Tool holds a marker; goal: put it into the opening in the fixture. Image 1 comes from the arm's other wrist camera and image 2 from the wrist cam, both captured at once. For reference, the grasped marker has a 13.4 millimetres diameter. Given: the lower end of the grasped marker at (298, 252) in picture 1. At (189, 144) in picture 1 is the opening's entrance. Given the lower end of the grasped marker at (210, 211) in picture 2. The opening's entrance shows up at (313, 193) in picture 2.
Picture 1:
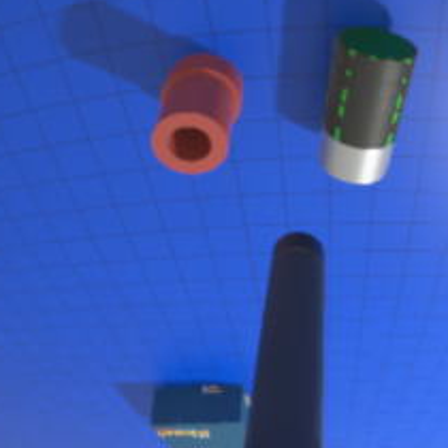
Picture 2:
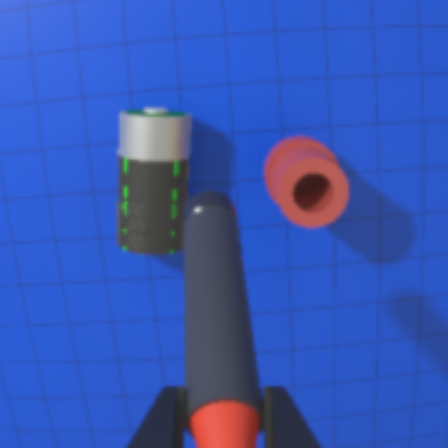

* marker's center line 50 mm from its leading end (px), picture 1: (287, 399)
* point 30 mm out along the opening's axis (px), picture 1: (174, 209)
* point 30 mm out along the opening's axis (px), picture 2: (329, 217)
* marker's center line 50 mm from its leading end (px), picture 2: (219, 343)
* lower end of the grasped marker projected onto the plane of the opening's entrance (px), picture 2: (212, 178)
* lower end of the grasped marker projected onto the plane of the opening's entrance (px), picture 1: (298, 156)
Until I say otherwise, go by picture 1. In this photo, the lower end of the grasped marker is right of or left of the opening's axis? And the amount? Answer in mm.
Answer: right, 34 mm
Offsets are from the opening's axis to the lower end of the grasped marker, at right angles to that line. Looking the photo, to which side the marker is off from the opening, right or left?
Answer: Right
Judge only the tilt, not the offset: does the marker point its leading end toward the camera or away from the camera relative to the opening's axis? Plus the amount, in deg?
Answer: away, 15 deg
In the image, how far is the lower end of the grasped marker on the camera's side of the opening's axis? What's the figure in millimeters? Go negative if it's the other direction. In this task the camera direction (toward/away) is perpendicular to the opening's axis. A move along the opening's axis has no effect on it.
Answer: 0
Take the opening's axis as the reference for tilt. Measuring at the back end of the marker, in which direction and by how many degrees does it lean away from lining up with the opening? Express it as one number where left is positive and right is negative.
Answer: +5°
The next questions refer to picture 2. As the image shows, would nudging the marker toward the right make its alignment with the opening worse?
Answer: No
